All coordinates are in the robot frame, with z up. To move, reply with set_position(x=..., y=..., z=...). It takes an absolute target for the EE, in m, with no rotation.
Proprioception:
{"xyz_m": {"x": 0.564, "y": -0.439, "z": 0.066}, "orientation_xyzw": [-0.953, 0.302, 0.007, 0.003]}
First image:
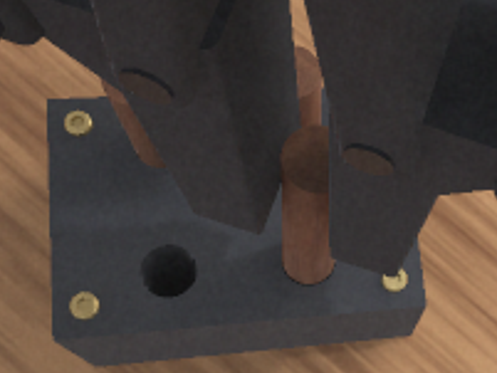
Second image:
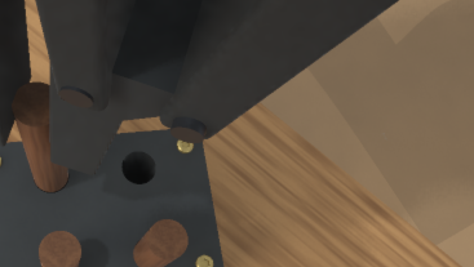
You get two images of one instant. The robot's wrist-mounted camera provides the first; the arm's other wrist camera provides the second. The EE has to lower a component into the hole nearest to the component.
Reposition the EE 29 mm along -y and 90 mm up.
set_position(x=0.564, y=-0.468, z=0.156)
